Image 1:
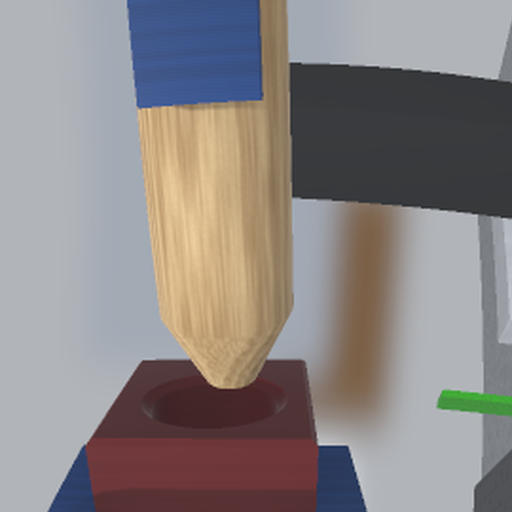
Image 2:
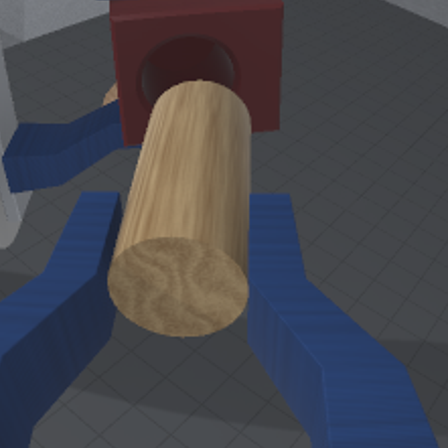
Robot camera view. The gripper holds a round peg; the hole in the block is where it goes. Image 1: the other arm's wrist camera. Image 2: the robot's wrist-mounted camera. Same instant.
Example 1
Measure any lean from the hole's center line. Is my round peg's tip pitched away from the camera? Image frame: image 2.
Yes.

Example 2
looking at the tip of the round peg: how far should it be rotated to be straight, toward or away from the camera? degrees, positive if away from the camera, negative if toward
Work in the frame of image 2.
-4°

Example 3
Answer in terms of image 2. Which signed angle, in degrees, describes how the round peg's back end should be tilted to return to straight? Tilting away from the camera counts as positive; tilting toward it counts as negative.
+4°

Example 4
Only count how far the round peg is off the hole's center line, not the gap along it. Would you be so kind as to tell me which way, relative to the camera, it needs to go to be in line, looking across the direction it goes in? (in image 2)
Toward the camera

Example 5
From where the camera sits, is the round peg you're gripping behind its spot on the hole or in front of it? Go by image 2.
Behind

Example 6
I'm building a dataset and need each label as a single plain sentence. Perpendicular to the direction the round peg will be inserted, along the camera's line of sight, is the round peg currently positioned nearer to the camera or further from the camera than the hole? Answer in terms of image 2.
It is positioned further from the camera.

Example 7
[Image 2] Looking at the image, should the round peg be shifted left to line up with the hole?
Yes

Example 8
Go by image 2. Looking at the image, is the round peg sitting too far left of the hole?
No

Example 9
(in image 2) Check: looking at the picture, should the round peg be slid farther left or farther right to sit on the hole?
Farther left

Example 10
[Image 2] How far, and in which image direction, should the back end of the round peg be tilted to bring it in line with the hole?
11° to the right

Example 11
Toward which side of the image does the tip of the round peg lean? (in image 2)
Right
